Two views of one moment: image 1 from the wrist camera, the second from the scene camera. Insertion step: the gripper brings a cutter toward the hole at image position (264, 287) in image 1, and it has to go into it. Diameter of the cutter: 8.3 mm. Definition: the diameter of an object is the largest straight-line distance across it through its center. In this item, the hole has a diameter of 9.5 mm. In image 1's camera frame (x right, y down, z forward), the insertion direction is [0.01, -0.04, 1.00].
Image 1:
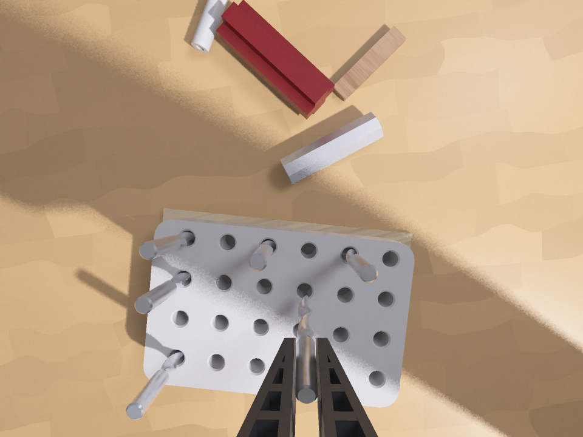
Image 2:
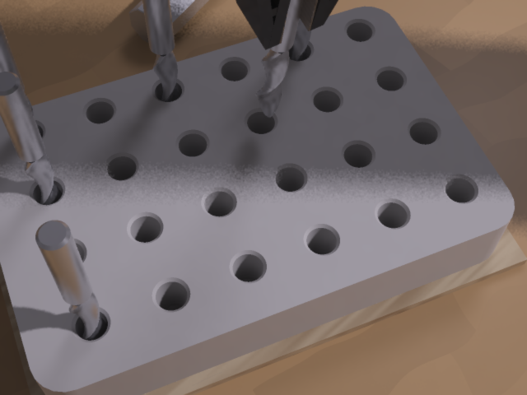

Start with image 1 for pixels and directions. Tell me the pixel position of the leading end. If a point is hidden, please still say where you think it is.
(305, 301)
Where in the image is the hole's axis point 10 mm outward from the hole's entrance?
(262, 291)
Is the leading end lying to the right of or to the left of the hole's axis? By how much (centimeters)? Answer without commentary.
right, 2.5 cm
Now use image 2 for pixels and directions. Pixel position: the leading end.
(266, 106)
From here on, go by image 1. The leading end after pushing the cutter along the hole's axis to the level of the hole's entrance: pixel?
(304, 296)
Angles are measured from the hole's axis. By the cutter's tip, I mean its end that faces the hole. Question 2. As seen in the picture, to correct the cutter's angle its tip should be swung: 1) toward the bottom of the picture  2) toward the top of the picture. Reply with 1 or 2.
1
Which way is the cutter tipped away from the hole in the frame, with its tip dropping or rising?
rising
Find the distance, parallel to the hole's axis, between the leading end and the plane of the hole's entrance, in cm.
1.1 cm
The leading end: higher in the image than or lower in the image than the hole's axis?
lower
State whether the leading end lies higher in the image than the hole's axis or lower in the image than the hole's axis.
lower
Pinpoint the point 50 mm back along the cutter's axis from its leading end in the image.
(306, 356)
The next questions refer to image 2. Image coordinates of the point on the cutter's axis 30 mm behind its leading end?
(275, 59)
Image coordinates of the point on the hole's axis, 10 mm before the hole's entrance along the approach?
(190, 125)
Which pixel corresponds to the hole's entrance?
(192, 143)
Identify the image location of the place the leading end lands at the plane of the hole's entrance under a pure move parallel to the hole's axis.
(265, 127)
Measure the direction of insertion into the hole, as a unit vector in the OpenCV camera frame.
[-0.01, 0.52, 0.85]
